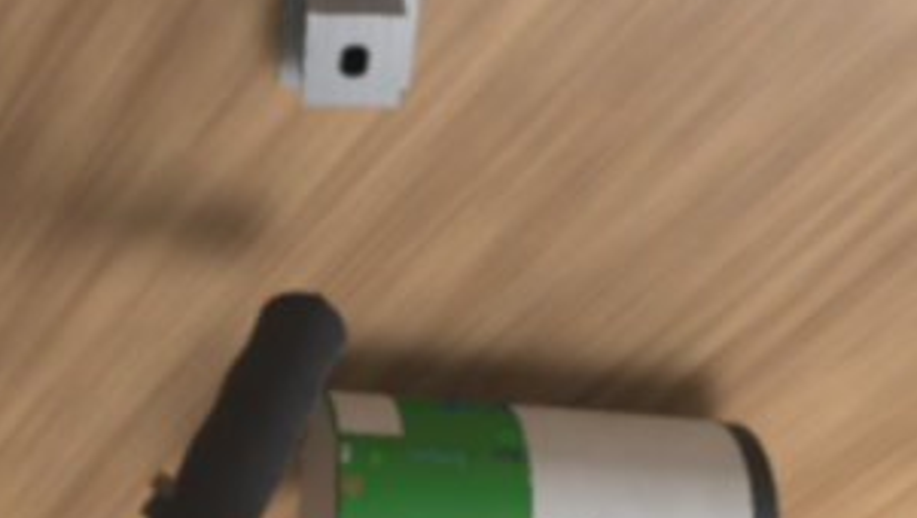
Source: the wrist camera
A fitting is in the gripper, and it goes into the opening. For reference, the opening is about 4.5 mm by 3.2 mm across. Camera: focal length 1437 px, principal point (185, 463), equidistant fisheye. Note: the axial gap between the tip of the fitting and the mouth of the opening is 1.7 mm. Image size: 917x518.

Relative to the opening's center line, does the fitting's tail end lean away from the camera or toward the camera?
Toward
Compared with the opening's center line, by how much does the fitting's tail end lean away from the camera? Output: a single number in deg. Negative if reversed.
-6
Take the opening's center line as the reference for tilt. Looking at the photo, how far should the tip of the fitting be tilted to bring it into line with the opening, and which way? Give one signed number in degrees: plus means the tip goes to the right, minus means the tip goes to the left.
-21°
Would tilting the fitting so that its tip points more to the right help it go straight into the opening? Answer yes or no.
no
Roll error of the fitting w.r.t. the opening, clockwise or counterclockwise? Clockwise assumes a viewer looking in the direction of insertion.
Clockwise
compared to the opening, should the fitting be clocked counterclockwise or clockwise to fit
counterclockwise
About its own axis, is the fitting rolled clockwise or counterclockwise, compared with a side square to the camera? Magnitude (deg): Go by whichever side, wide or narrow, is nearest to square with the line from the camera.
12° clockwise
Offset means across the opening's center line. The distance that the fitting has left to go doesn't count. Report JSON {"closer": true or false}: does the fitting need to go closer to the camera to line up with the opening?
{"closer": true}
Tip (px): (314, 303)
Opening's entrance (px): (354, 61)
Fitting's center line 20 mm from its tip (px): (258, 416)
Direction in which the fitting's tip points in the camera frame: [0.37, -0.70, 0.62]
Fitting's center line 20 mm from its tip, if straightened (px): (325, 432)
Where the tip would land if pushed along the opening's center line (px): (313, 293)
